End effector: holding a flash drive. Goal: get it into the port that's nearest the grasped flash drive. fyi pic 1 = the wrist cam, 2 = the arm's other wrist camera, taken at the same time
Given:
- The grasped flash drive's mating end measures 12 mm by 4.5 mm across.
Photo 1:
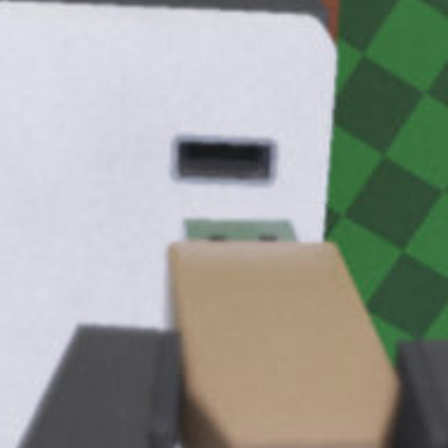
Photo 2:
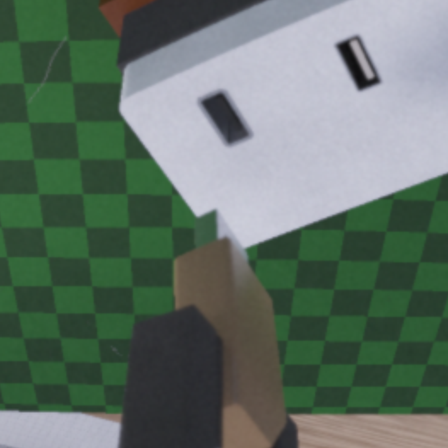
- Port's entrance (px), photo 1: [224, 160]
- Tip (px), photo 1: [235, 237]
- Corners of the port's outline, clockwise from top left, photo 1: [178, 140], [272, 144], [269, 180], [176, 176]
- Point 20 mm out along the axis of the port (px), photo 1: [229, 207]
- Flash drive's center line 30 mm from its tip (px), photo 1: [274, 377]
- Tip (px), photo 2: [221, 236]
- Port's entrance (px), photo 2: [225, 118]
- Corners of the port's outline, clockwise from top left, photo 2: [199, 101], [222, 91], [250, 135], [228, 144]
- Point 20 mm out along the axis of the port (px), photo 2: [227, 180]
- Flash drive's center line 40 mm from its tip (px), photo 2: [232, 405]
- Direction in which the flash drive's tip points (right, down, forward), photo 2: [-0.04, -0.68, 0.73]
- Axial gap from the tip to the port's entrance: 34 mm
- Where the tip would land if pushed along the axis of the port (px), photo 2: [219, 121]
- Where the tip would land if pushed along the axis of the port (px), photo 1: [224, 150]
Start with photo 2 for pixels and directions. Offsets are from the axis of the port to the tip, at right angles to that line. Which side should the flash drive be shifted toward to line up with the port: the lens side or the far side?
the lens side
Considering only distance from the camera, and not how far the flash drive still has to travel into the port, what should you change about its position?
Move it closer to the camera
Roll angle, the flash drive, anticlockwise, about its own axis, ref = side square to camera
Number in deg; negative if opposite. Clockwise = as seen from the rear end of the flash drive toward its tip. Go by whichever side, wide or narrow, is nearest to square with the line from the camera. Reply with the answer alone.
25
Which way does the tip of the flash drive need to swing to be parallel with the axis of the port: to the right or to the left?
Right
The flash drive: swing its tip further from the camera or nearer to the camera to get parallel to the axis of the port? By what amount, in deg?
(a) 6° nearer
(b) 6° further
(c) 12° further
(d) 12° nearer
a
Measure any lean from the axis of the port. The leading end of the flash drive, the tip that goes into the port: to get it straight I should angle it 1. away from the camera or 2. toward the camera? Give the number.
2
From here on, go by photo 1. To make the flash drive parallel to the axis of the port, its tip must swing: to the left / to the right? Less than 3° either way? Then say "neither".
Right
